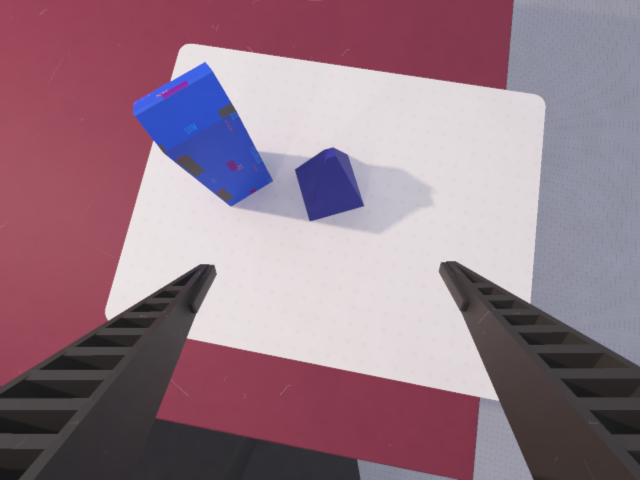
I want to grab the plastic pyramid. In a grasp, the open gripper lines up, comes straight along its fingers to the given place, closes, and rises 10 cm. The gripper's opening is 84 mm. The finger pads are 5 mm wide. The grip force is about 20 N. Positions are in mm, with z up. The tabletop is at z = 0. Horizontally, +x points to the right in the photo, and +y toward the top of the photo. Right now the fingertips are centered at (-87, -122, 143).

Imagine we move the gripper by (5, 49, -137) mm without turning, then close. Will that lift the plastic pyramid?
No
